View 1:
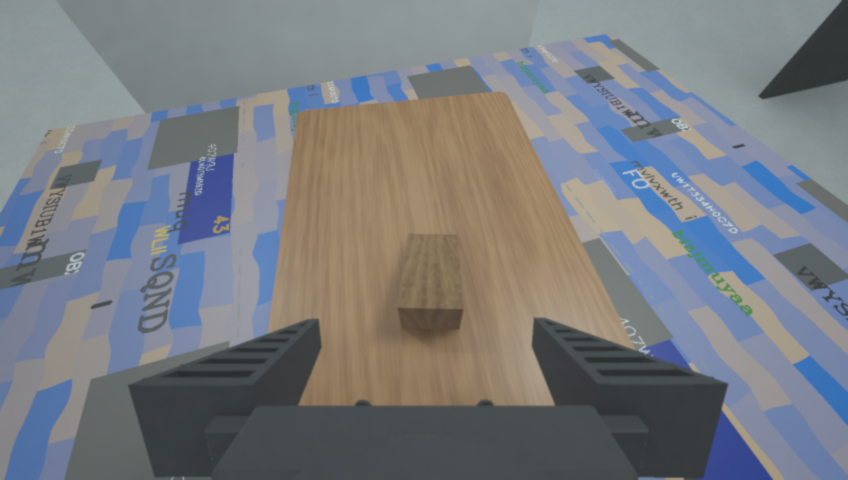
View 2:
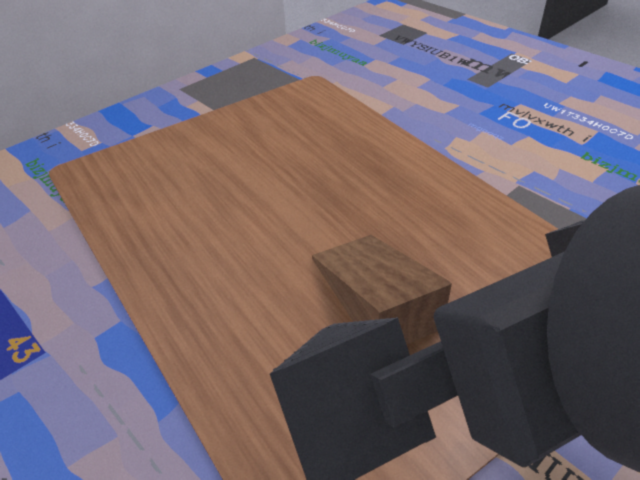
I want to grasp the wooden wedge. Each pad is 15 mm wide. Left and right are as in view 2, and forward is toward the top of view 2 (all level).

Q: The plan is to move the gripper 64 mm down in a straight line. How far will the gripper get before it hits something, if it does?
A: About 57 mm
